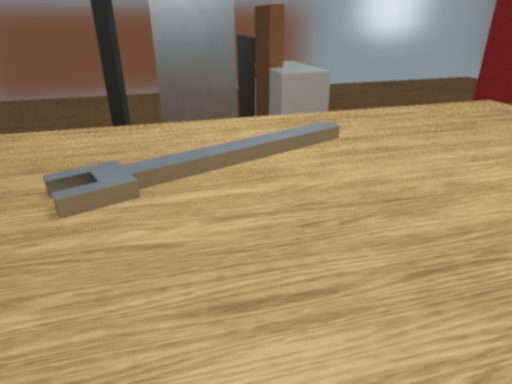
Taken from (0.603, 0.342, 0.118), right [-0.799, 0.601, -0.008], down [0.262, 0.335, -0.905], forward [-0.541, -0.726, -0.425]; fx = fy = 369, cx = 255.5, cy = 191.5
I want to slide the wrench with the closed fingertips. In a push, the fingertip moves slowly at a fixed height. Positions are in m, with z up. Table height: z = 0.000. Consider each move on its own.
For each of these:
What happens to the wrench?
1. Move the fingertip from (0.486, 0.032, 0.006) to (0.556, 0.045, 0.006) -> It slides along with almost no turn.
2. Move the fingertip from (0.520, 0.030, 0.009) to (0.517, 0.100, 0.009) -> It slides, and turns counterclockwise by about 15° (seen from above).
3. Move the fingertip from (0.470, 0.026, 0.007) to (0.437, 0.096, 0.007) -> It slides along with almost no turn.
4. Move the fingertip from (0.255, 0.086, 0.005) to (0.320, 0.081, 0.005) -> It slides along with almost no turn.
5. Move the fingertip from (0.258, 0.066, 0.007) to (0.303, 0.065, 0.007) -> It slides along with almost no turn.
